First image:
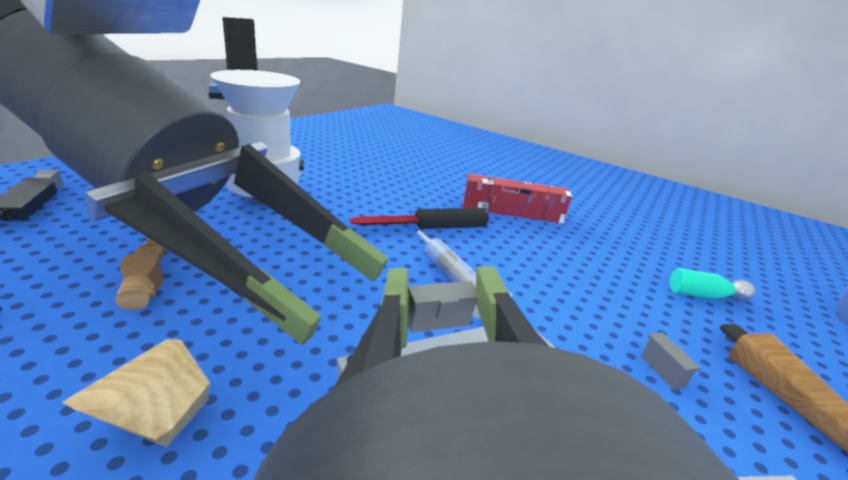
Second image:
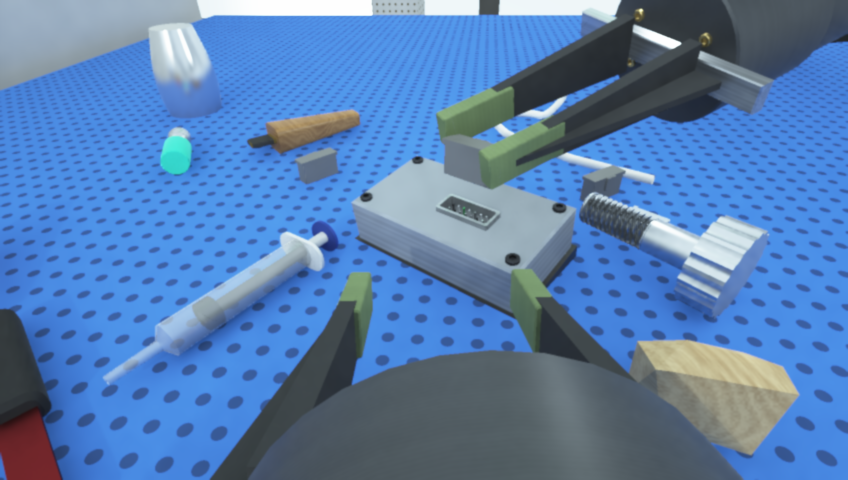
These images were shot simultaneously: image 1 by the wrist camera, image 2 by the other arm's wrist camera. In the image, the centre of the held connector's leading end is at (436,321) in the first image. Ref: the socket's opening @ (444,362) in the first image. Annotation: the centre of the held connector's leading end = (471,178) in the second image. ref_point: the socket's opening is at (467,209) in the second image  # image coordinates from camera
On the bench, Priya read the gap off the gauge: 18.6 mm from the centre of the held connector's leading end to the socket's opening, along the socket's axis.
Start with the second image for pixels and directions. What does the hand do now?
Swing the held connector's back end 5° left and 11° closer to the camera, pivoting on its leading end. Turn it 4° counterclockwise, as seen from its back end. Shift the held connector 2.5 mm left and 3.9 mm farther from the camera. Then push it straight in.
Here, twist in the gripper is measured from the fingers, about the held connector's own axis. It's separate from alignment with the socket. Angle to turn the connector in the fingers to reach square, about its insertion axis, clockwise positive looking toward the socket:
+19°
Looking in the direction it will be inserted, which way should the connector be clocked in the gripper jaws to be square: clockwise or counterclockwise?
Clockwise
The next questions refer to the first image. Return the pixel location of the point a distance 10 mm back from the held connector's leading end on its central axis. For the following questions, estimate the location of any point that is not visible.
(442,301)
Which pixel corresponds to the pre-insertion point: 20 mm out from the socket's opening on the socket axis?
(449,318)
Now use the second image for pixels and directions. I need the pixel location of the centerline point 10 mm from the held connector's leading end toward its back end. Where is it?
(473,154)
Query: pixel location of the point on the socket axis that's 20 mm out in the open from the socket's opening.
(465,170)
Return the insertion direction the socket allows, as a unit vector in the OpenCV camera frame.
[0.10, 0.75, 0.66]
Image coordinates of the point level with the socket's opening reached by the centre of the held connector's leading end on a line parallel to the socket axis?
(473,214)
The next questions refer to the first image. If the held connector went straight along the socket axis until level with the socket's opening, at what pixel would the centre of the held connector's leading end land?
(433,361)
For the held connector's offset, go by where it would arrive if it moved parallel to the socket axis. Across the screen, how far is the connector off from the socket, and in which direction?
4.5 mm to the left
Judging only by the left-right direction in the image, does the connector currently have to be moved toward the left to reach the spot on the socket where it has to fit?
No
